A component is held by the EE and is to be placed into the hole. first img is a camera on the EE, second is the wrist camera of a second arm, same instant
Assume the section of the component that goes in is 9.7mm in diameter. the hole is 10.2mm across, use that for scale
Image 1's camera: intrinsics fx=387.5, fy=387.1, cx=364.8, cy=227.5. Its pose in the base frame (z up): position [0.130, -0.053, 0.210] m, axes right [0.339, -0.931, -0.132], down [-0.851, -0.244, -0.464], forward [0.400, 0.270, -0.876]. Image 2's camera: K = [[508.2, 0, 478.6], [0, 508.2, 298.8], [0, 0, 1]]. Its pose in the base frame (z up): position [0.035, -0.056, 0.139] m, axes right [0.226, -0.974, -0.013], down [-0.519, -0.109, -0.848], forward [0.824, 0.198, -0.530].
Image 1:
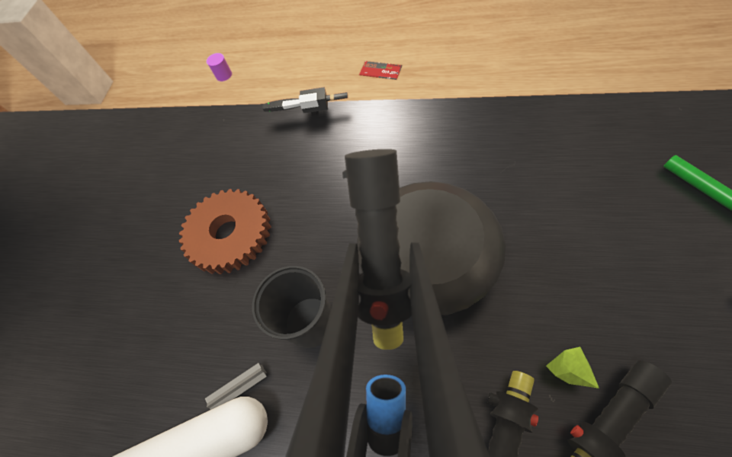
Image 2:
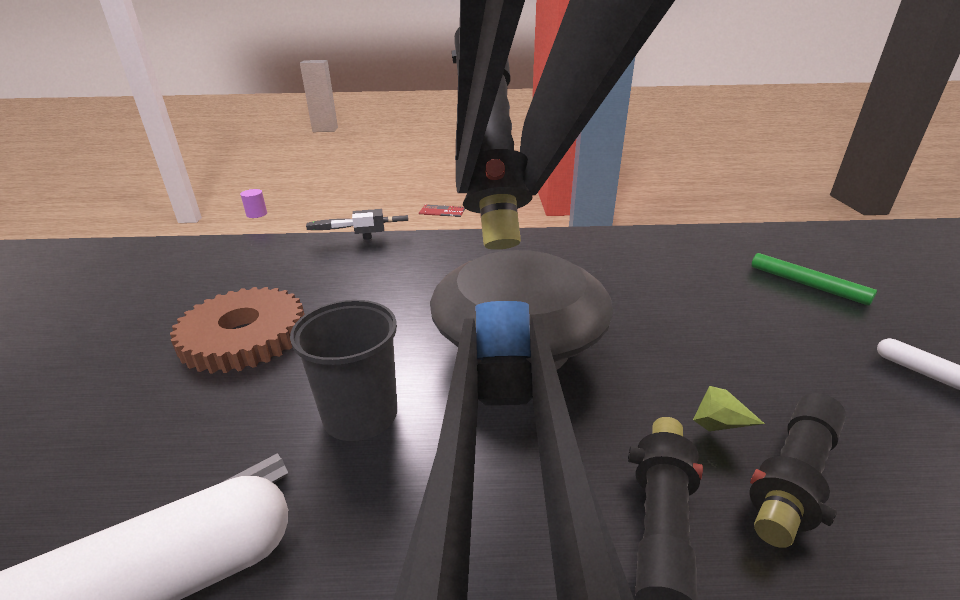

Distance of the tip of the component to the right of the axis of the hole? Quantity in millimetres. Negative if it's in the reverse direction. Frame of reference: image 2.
0.6
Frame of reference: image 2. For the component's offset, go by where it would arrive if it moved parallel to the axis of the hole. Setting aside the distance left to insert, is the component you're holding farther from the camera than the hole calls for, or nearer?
Farther
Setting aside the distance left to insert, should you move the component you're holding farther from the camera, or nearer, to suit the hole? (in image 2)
Nearer
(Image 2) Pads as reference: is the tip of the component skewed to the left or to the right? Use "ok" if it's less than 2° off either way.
Right
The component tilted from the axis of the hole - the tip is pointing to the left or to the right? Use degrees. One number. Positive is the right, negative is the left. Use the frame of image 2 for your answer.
4
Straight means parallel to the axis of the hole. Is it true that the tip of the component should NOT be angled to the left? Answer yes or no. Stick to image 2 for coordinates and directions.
no
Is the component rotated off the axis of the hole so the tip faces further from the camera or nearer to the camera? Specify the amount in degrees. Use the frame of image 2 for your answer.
Further, 1°
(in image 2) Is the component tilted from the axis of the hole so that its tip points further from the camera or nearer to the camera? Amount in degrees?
Further, 1°
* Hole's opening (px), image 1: [385, 388]
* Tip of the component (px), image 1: [388, 340]
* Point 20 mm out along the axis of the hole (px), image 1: [385, 337]
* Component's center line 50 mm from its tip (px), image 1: [374, 191]
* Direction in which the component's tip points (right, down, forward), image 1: [0.10, 0.94, 0.32]
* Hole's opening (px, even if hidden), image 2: [502, 305]
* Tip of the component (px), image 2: [502, 244]
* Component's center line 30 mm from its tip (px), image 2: [490, 137]
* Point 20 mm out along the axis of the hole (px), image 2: [499, 228]
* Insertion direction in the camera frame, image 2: [0.02, 0.98, -0.19]
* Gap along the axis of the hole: 16.7 mm
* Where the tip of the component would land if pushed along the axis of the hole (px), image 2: [504, 307]
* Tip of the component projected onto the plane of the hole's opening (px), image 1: [388, 382]
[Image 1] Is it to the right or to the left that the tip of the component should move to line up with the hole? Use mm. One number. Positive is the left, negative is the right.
1.1
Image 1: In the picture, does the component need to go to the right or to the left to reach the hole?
It needs to go to the left.
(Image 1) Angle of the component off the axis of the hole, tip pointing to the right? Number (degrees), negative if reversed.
4
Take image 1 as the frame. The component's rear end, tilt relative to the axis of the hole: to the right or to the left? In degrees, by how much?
Left, 4°
